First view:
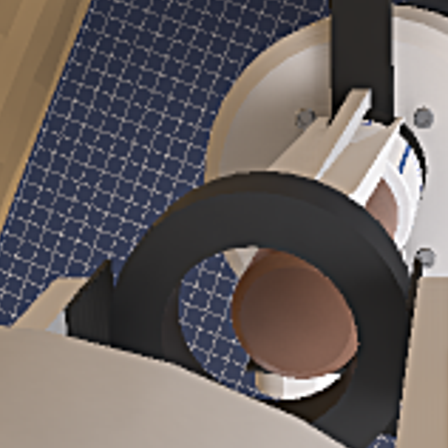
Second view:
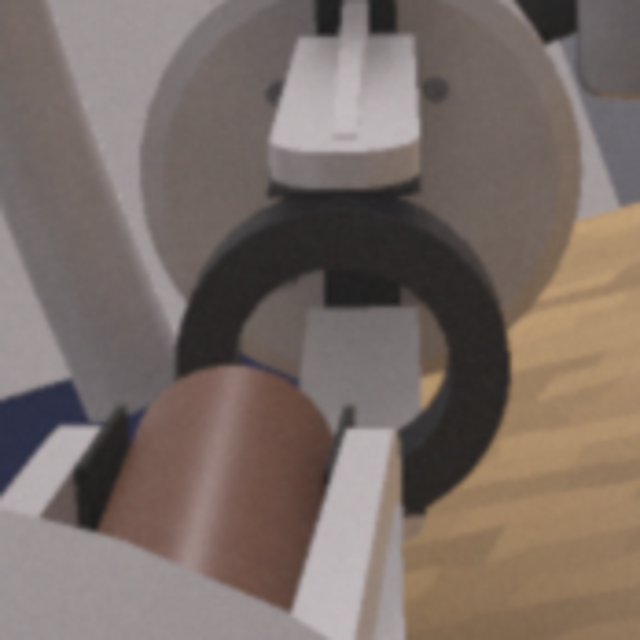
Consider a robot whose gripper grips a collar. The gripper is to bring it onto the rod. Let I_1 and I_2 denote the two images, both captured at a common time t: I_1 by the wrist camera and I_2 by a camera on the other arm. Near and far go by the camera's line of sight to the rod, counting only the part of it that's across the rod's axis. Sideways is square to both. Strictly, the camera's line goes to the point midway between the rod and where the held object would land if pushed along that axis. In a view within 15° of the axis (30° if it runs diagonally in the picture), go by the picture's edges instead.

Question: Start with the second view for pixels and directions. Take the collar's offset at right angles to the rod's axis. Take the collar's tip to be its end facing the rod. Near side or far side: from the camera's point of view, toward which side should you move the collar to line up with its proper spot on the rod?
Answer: Far side

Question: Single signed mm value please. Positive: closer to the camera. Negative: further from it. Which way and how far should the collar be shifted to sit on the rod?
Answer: -3.4

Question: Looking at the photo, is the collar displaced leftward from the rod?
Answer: No
